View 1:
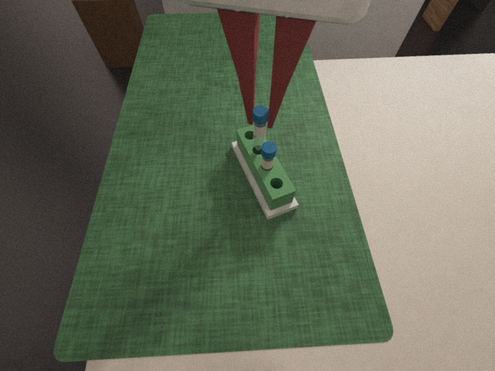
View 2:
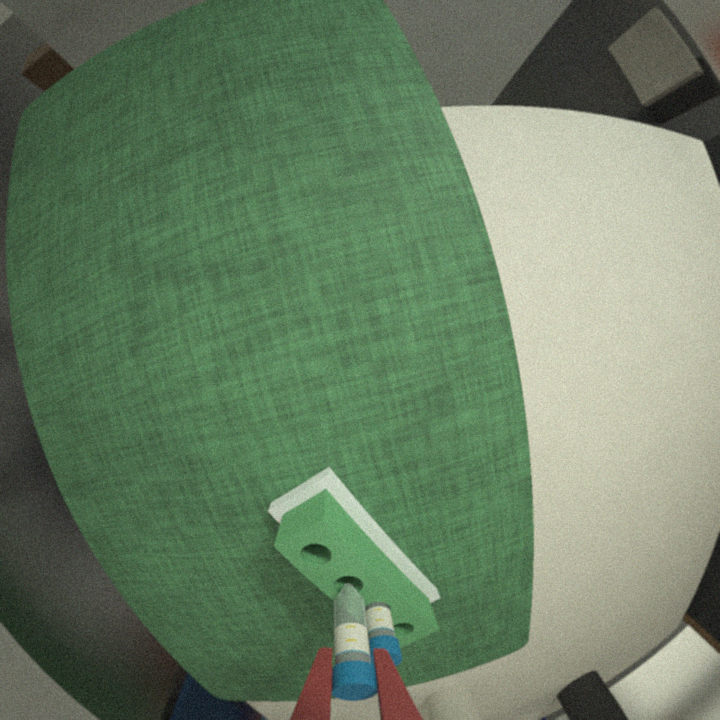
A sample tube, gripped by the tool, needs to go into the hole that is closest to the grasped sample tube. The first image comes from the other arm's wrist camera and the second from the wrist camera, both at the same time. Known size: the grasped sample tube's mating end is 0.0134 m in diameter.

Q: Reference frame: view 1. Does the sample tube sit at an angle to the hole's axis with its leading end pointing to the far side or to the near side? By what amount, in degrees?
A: 0°

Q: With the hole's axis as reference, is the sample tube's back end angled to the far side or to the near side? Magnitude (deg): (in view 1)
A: 0°

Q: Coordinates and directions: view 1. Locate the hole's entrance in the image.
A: (258, 149)

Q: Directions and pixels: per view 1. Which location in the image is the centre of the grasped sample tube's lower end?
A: (258, 149)

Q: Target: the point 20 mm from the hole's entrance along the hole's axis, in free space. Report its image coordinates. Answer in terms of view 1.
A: (258, 138)

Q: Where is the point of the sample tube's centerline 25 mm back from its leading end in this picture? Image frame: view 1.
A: (259, 135)

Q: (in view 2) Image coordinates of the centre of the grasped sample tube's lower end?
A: (348, 585)

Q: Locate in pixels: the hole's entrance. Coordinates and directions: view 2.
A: (348, 585)

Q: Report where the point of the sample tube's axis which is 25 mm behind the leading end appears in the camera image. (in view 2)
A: (350, 623)

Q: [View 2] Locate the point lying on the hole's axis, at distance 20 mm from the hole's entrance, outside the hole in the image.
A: (349, 615)

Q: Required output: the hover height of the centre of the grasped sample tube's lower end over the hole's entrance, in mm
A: 0.2

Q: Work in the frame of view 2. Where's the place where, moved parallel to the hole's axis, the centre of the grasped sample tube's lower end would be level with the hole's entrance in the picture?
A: (348, 585)

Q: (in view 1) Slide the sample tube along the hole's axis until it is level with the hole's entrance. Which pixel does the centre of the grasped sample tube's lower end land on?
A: (258, 149)
